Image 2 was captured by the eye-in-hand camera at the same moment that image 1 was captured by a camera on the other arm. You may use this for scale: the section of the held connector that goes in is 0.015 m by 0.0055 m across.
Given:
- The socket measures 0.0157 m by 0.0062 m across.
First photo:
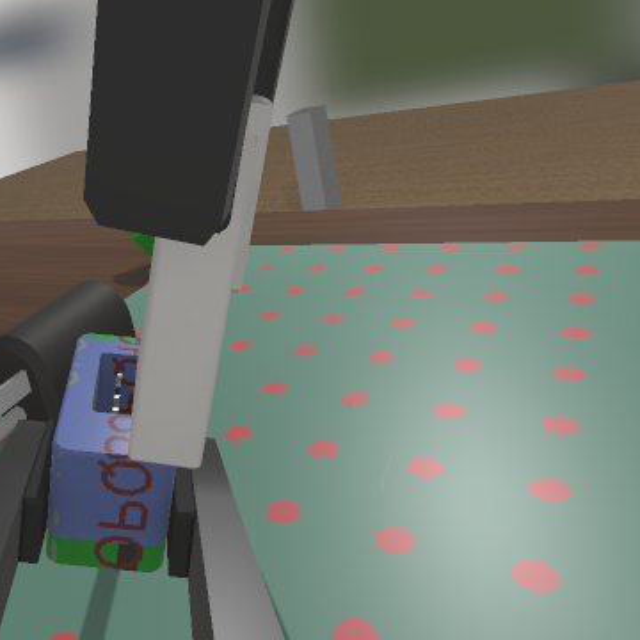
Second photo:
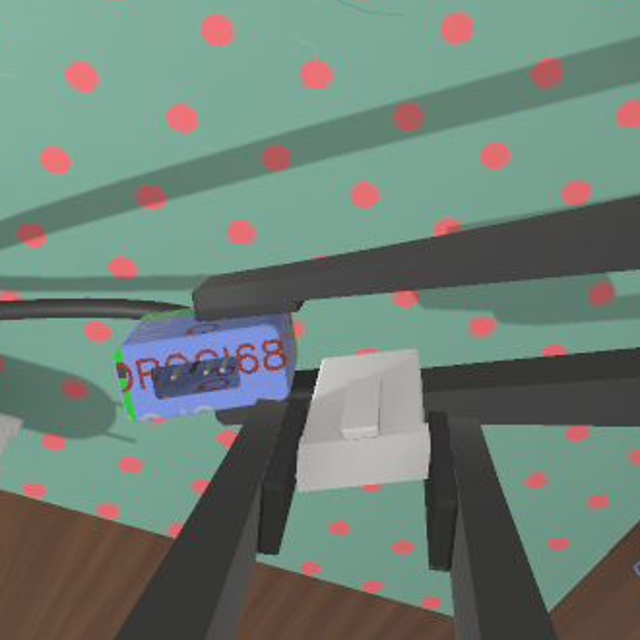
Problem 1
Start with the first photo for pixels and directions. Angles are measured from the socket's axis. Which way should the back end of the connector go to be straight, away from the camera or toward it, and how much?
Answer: Toward the camera, 2 degrees.

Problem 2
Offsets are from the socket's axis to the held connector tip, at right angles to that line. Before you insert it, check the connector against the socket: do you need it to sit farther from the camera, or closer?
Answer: Farther

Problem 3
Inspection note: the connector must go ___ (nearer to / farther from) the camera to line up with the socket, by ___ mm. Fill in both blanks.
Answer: Farther from, 32.4 mm

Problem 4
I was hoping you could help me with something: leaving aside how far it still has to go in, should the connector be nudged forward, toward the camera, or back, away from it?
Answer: back

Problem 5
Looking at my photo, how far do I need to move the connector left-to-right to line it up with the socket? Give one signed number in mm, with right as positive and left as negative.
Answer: -5.2 mm

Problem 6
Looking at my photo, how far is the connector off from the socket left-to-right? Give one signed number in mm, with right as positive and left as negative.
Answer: +5.2 mm

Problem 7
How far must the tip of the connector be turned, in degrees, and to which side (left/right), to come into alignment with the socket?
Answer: 2 degrees, right

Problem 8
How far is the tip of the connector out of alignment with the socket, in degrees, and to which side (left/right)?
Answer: 2 degrees, left

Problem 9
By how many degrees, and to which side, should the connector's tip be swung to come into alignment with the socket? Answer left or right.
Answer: 2 degrees, right

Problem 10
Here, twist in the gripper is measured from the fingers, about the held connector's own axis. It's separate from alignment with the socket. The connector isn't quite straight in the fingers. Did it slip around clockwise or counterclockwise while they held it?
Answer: It slipped around counterclockwise, 12 degrees.

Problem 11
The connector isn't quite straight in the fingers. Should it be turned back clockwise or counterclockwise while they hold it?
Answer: It should be turned back clockwise, 12 degrees.
